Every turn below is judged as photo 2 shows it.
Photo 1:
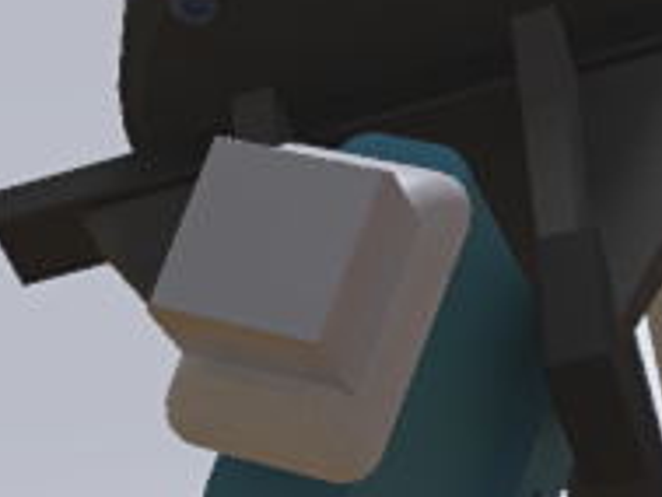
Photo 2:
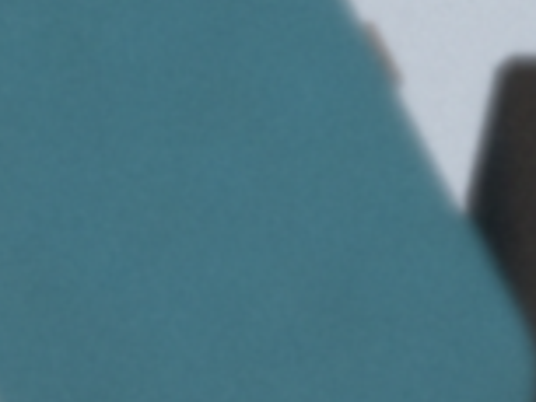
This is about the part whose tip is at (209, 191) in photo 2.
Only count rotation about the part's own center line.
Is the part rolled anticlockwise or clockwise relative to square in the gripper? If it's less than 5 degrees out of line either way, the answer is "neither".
anticlockwise

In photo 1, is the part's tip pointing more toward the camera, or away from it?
toward
